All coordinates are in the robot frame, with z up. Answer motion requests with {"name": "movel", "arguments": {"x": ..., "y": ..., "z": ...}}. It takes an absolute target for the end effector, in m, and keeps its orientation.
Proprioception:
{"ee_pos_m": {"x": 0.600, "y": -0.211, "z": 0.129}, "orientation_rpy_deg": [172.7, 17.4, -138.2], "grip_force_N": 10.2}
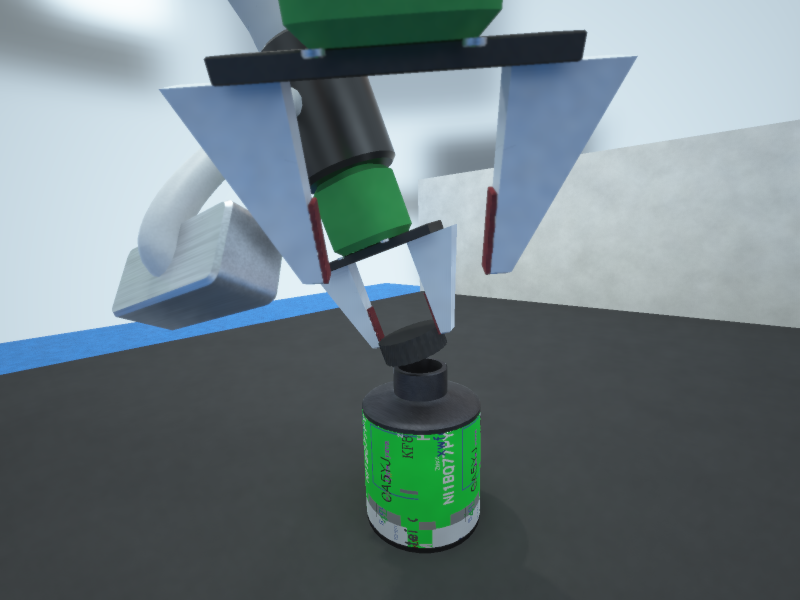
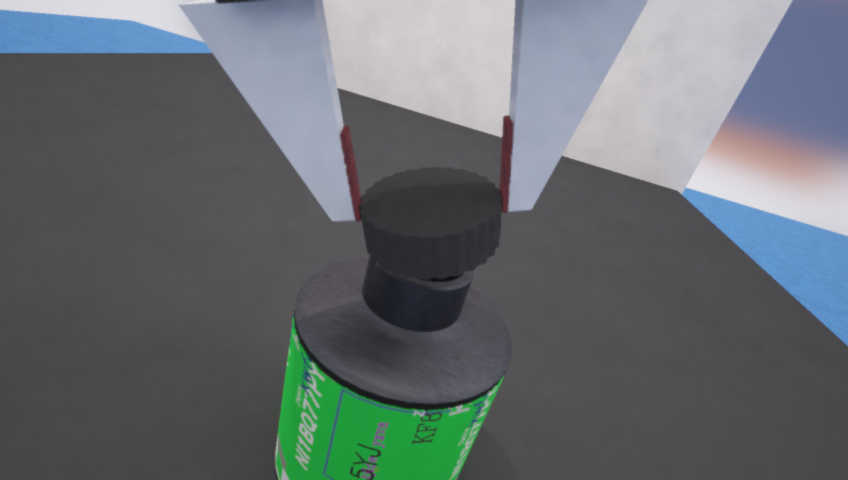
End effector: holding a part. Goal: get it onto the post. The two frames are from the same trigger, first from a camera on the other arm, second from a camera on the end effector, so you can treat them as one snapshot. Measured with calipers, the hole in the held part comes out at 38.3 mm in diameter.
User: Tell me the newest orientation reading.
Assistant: [172.7, 17.4, -138.2]
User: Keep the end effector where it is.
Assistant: {"name": "movel", "arguments": {"x": 0.600, "y": -0.211, "z": 0.129}}
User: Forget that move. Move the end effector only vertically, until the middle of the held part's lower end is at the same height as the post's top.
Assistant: {"name": "movel", "arguments": {"x": 0.600, "y": -0.211, "z": 0.118}}
